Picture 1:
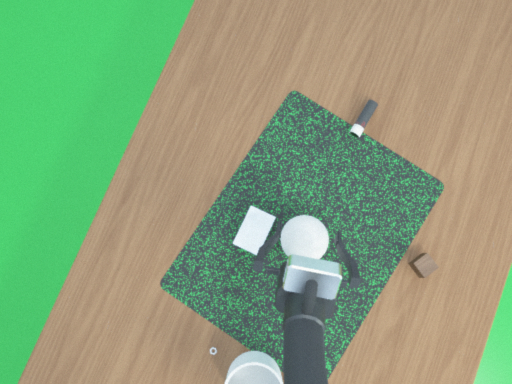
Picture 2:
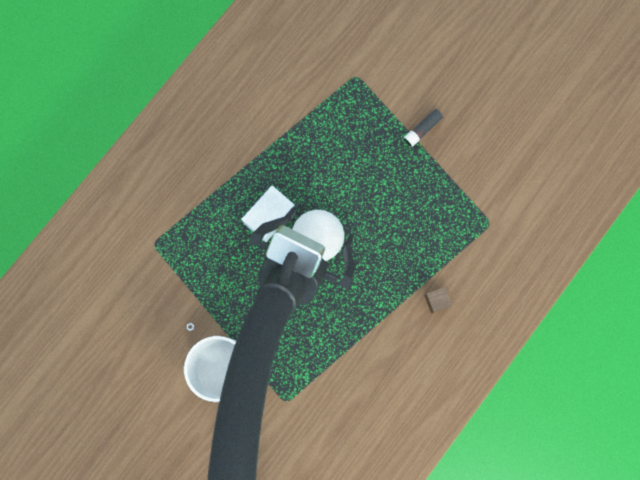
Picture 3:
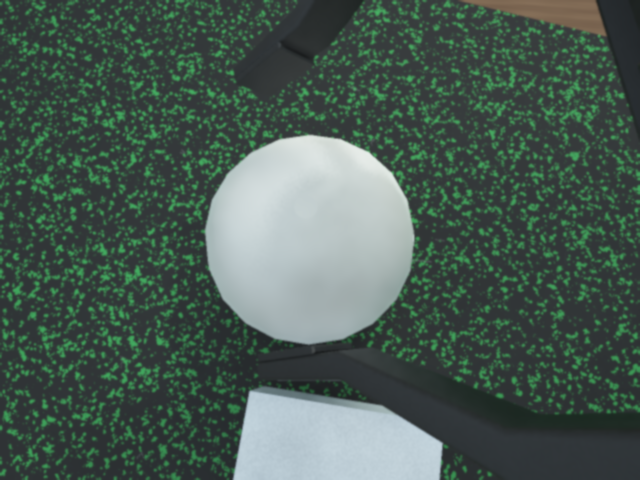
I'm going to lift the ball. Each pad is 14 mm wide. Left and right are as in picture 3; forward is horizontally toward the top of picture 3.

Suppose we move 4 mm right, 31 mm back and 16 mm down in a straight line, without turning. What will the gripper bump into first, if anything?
The ball
